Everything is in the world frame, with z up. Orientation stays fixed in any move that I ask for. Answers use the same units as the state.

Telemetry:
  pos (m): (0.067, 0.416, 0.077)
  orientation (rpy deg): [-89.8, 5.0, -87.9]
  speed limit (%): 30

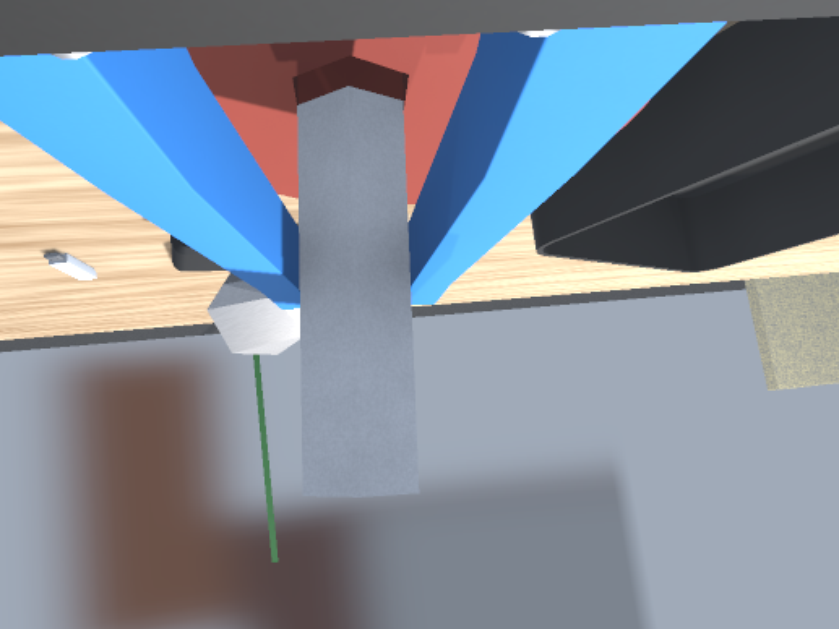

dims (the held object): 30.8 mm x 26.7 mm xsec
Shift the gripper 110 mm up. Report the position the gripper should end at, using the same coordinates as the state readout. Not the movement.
(0.067, 0.416, 0.187)
